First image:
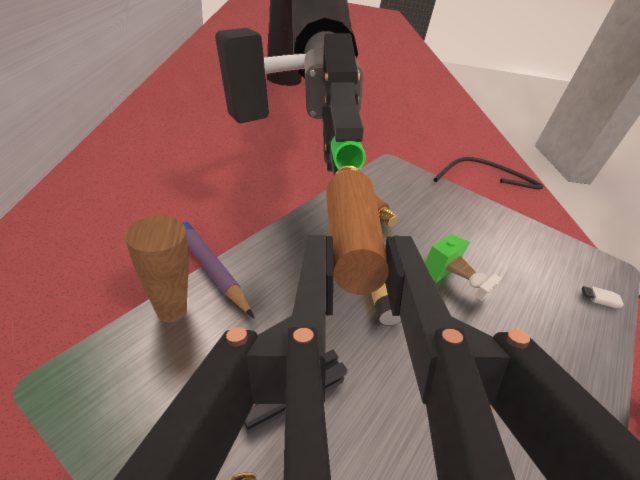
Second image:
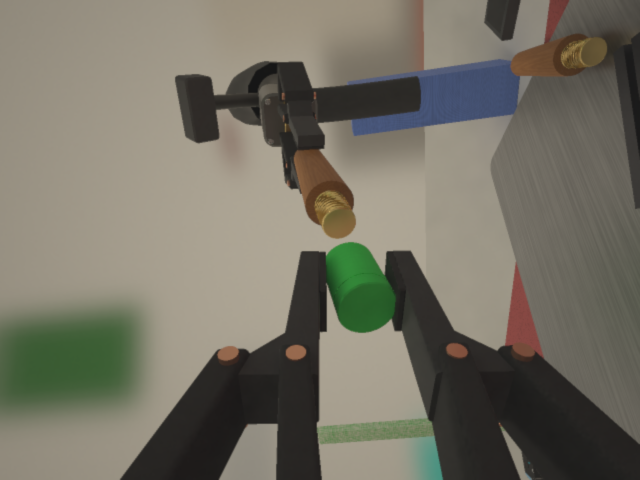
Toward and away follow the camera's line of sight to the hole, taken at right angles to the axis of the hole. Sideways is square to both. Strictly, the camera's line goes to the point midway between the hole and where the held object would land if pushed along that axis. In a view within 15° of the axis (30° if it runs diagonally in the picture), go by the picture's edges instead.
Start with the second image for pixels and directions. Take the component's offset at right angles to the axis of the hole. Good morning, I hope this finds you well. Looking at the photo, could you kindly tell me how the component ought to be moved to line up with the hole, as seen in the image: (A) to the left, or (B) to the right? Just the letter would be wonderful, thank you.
A
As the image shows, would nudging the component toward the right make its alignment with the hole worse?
Yes
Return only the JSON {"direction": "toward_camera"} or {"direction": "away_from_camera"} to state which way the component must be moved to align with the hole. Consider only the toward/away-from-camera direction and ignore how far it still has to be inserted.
{"direction": "away_from_camera"}
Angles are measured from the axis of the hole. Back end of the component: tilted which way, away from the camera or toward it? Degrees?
Toward the camera, 3.5°
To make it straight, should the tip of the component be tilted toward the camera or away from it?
The tip should be tilted 3.5° toward the camera.
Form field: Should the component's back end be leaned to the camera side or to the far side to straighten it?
The back end should be leaned 3.5° to the far side.
